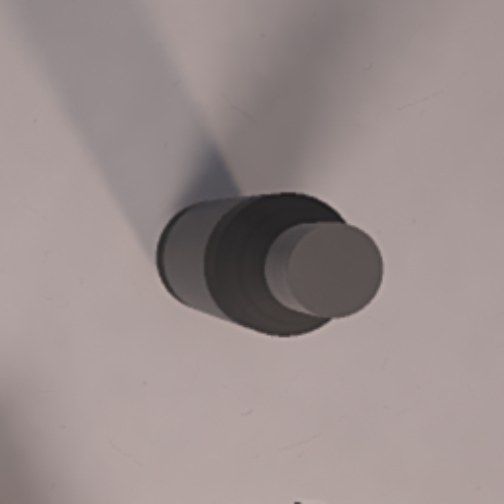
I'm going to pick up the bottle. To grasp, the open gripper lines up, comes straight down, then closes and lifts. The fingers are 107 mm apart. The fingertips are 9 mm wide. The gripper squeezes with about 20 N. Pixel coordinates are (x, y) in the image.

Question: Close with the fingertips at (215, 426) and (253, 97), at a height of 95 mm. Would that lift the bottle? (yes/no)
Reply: no
